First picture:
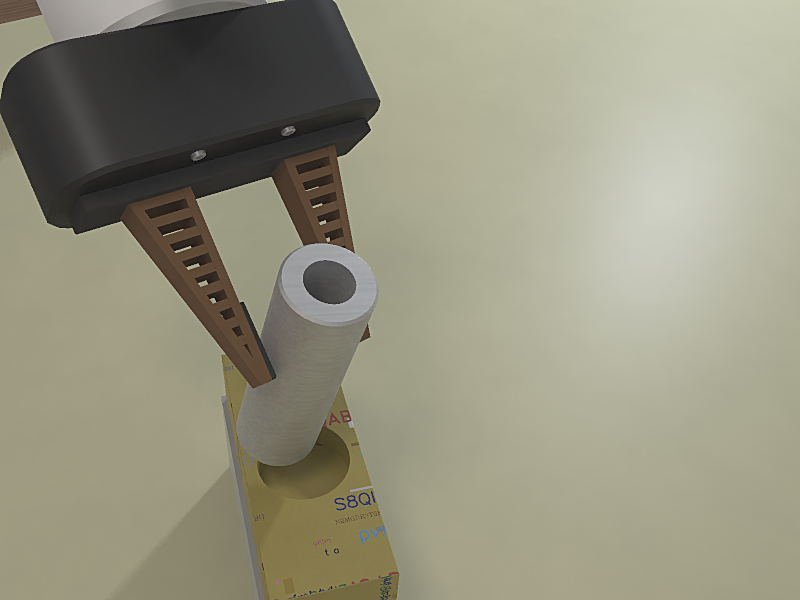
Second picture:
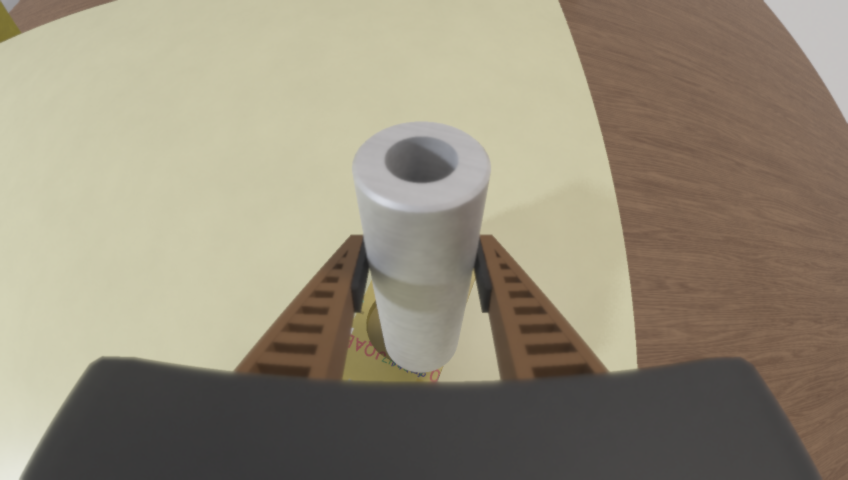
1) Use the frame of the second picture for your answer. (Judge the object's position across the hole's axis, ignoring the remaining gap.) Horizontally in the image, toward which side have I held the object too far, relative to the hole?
The right.
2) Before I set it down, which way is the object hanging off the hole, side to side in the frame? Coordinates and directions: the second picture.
Right
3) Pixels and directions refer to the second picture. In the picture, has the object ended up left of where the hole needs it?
No
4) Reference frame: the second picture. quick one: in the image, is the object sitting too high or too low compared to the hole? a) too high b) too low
b
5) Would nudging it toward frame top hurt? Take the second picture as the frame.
No
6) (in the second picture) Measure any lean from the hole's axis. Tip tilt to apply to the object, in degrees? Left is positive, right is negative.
+5°
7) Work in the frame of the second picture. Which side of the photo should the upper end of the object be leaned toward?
The right.
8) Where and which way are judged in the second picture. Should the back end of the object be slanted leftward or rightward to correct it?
It should be slanted rightward.
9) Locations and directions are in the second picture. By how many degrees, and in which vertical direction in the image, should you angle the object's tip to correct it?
15° up
